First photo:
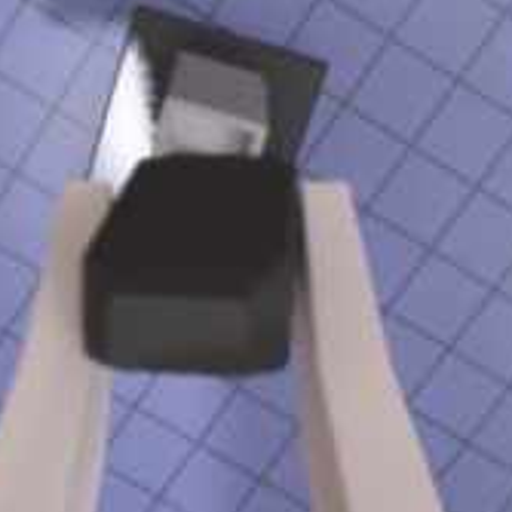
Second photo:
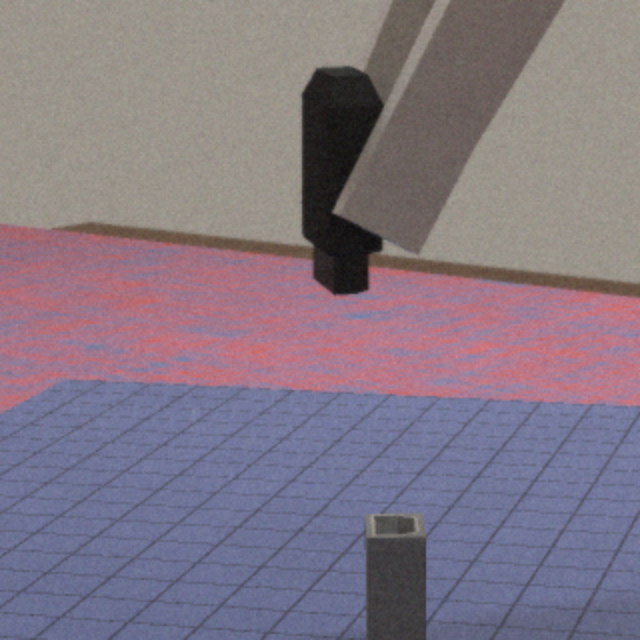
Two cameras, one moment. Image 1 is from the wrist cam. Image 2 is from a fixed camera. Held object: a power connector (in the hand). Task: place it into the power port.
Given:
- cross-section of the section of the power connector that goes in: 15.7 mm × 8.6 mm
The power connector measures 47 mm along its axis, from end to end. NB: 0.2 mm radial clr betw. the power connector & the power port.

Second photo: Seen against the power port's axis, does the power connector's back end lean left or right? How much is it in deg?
0°

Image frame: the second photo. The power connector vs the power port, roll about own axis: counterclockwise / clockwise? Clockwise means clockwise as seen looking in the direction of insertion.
counterclockwise

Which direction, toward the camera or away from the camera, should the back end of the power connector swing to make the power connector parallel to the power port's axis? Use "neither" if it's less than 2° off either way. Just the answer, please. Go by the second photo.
away

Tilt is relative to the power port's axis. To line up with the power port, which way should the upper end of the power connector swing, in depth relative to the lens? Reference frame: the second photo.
Away from the lens

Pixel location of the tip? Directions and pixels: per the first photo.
(222, 183)

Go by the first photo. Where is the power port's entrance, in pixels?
(207, 143)

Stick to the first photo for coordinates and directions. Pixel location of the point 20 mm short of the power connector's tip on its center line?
(207, 234)

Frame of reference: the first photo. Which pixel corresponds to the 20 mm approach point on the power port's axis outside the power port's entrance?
(203, 177)

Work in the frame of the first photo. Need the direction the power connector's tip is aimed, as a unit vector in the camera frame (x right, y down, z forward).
[0.10, -0.23, 0.97]

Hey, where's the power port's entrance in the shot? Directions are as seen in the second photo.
(395, 525)

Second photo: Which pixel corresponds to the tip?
(342, 286)

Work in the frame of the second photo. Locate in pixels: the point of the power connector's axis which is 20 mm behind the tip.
(342, 195)

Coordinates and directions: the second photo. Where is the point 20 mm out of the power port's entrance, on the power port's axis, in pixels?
(394, 437)

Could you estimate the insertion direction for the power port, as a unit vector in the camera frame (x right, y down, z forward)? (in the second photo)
[0.01, 0.98, 0.17]

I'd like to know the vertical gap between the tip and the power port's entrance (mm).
53.6

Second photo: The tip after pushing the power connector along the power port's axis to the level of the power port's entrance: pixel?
(344, 524)

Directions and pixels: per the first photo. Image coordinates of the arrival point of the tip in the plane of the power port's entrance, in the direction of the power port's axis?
(228, 89)
